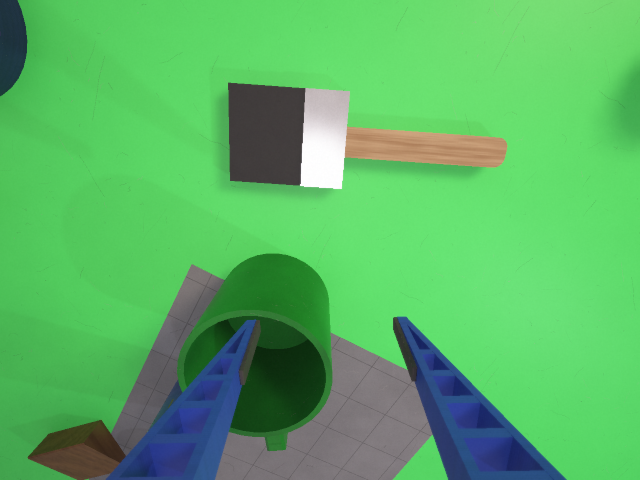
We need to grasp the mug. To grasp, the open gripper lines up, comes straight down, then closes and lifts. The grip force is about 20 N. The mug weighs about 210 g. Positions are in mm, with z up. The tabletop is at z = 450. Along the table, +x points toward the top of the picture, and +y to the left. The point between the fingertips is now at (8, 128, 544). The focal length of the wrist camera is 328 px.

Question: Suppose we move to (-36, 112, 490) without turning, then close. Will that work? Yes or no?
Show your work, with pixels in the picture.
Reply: Open fingertips: (303, 337) and (395, 335)
Their height above the table: 40 mm
Way in: clear.
The fingers overlap it by 39 mm from their tips.
Width at the pads: 3 mm
Once gripped, the pads press on it head-on.
Weight: about 210 g
Center of mass: (269, 336), 39 mm horizontally from the middle of where it's gripped
The pads can hold that.
Answer: Yes
